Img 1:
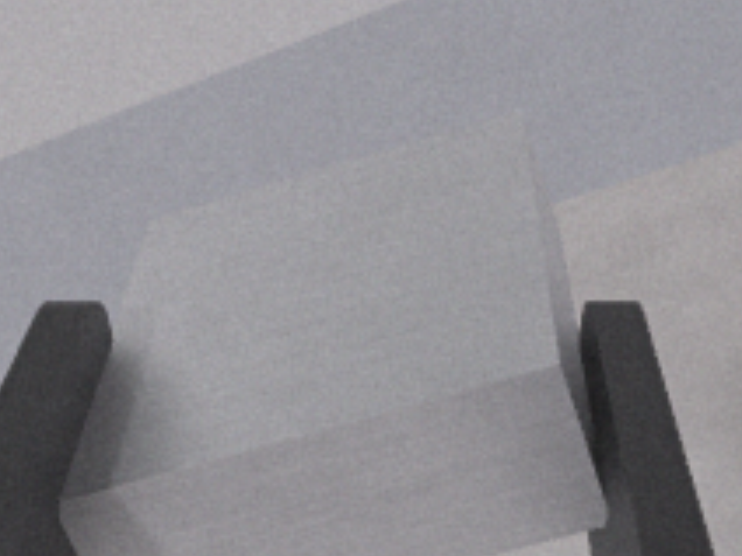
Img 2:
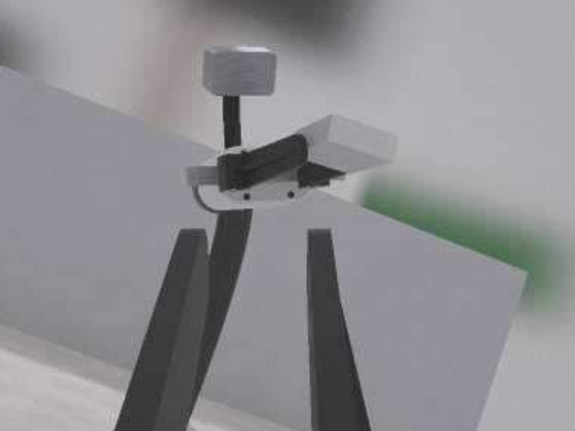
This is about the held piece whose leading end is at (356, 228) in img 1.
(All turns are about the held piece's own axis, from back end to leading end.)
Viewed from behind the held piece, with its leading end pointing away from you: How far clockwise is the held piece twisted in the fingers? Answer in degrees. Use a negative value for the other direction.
-17.9
